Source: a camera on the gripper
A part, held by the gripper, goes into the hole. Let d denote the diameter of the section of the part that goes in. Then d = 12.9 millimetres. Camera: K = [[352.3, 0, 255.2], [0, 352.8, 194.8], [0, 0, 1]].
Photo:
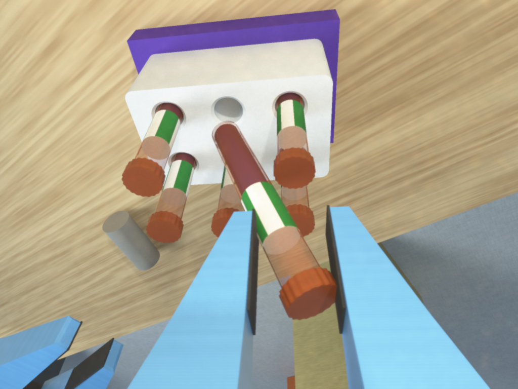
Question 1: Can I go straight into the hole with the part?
No. Tilt the part's rear end 21° left and 5° away from the camera, pivoting on its tip. Shift the part 1.6 mm away from the camera. Then push it straight in.

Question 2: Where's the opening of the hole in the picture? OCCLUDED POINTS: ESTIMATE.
(228, 112)

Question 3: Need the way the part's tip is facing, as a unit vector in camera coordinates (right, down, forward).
[-0.33, -0.64, 0.69]

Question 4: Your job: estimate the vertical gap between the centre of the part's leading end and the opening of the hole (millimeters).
20.2 mm

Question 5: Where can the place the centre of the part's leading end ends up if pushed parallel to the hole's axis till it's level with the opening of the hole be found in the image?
(229, 109)

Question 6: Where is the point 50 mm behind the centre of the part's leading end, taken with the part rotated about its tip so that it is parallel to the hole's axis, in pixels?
(211, 213)
